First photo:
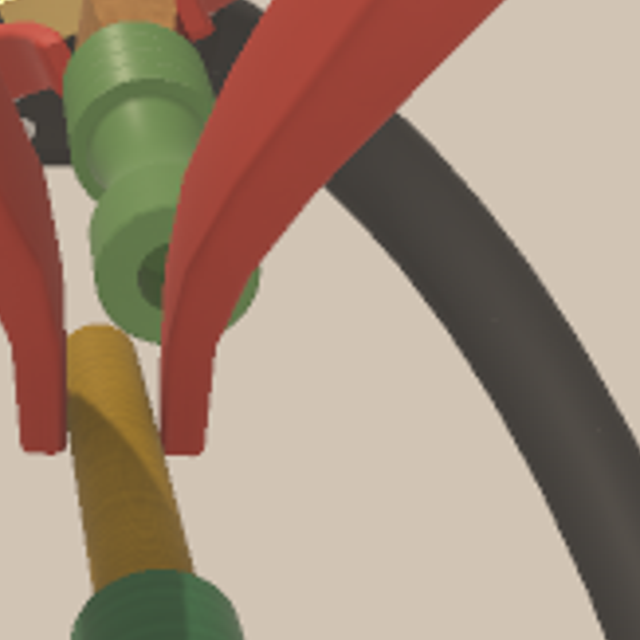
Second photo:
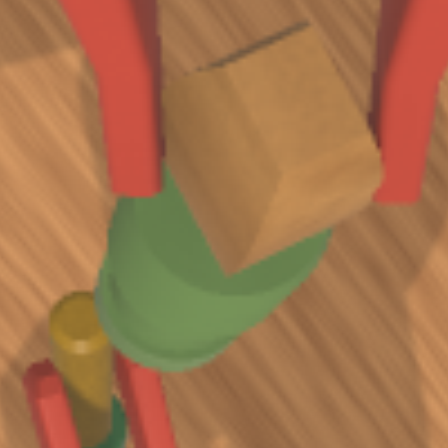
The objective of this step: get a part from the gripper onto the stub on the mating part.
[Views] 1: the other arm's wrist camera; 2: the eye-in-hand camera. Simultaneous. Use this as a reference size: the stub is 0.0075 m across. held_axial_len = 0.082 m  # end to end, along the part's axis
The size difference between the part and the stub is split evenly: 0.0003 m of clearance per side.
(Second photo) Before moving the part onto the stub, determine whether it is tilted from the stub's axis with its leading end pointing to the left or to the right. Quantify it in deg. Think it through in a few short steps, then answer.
Leading end at (169, 297)
50 mm back along its center line: (232, 200)
If it were straight, that would be at (190, 117)
The difference has a component of 44.3 px to the right
At about 12.12 px/mm, that's 44.3 / 12.12 = 3.7 mm
Its tail end leans asin(3.7 / 50) = 4° that way, so its leading end points to the left
Answer: 4° left

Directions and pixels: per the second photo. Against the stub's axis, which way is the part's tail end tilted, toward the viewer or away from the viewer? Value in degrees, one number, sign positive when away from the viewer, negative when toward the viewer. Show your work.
If it were straight, the part would be seen about 18° from end-on
It's seen about 11° from end-on
Its tail end leans 18 - 11 = 7° toward the viewer, so its leading end points away from the viewer
Answer: -7
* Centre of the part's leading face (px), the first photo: (178, 277)
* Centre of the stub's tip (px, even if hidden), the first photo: (96, 356)
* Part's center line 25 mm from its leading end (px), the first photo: (153, 169)
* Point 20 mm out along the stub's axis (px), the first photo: (80, 282)
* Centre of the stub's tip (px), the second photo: (81, 319)
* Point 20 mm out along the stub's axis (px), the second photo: (79, 262)
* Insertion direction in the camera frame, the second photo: [0.01, 0.12, 0.99]
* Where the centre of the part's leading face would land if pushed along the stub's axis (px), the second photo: (166, 324)
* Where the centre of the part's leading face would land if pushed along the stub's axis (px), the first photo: (192, 315)
